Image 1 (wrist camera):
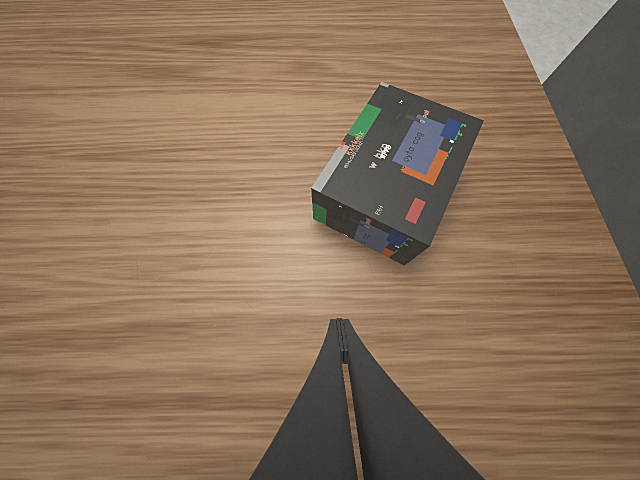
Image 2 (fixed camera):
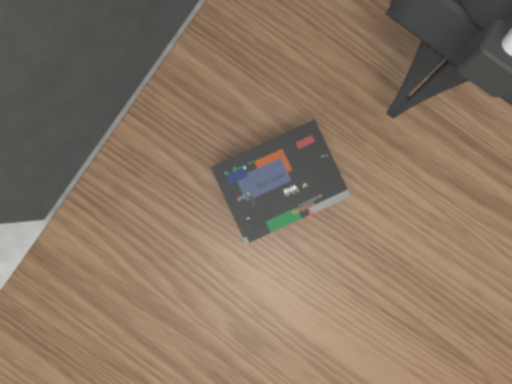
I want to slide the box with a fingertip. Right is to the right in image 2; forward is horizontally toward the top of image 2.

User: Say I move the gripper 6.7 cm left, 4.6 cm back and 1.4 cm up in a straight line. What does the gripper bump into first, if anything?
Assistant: Nothing
